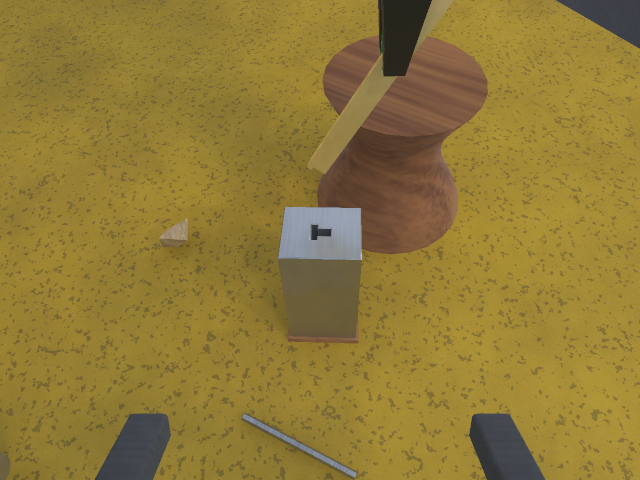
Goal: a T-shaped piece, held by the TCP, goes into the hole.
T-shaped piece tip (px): x=317, y=167
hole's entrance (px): x=320, y=231
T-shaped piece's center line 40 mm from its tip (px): x=380, y=77
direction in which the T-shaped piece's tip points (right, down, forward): [-0.47, 0.55, 0.69]
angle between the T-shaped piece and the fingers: 30 deg
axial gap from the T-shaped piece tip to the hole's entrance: 20.4 mm
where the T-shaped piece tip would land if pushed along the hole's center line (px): x=319, y=206
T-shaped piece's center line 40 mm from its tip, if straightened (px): x=313, y=61
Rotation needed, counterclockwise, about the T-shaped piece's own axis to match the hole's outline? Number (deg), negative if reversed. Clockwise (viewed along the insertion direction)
13
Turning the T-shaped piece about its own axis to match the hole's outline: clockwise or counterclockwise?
counterclockwise
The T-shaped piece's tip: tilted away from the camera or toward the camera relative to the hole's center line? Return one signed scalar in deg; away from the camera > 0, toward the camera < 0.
2
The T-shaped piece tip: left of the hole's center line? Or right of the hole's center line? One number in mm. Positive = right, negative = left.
-0.3
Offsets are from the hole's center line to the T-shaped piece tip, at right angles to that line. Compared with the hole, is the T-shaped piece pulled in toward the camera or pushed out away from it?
Pushed out
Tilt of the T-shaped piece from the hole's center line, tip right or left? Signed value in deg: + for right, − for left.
-30
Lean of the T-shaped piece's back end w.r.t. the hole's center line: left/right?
right
